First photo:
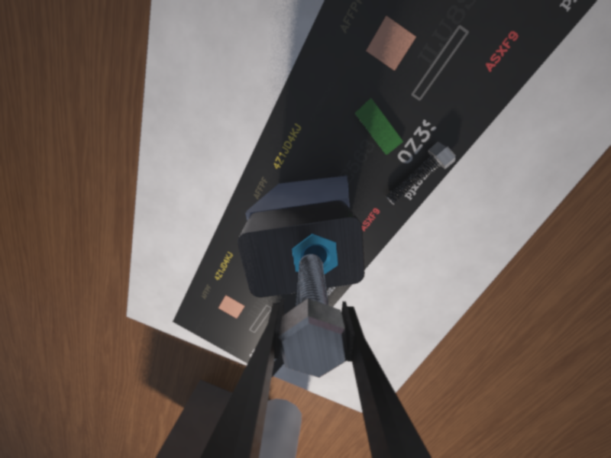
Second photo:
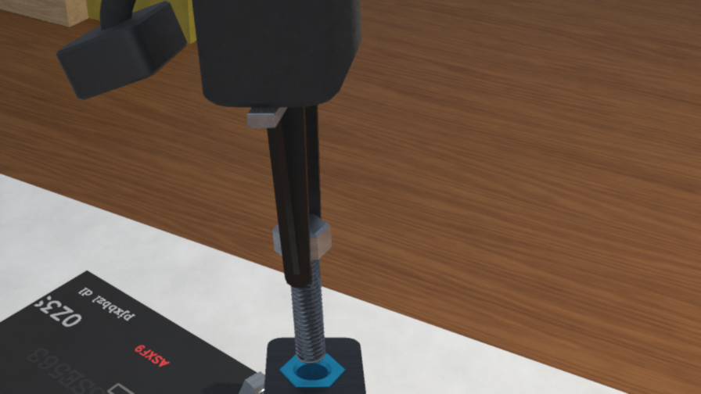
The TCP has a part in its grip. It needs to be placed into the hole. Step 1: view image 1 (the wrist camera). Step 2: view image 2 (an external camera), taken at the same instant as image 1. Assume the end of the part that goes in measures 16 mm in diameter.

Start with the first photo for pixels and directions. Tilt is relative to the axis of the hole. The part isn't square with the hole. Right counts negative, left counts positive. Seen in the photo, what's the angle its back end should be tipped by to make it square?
-3°

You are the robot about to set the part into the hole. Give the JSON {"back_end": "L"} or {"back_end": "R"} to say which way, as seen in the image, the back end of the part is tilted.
{"back_end": "L"}

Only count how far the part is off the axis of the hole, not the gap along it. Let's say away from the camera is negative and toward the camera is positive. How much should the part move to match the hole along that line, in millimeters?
-1 mm

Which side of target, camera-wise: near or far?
Near.

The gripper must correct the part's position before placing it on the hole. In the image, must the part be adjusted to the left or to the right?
To the right

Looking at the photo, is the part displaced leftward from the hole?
Yes

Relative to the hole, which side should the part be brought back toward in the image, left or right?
Right

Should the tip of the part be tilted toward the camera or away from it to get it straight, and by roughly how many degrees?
Toward the camera, 4°

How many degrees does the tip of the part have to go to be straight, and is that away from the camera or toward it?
4°, toward the camera

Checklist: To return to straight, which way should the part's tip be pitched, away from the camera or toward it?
The tip should be pitched 4° toward the camera.
